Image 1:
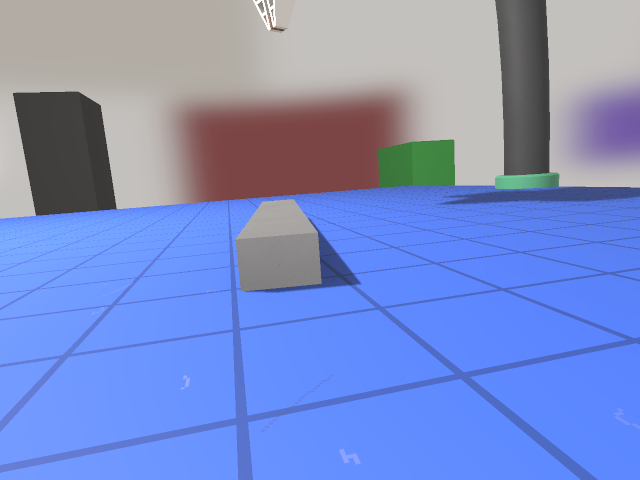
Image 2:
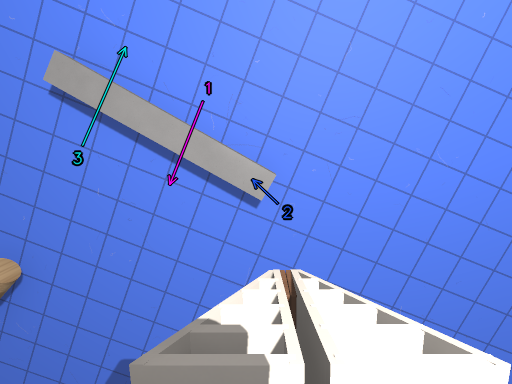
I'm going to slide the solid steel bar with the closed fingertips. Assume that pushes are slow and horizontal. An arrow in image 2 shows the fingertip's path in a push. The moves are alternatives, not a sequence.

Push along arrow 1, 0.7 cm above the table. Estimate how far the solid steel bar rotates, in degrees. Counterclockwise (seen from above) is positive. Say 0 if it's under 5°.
-35

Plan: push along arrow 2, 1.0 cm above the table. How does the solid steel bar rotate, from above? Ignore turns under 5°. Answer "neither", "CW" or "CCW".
neither
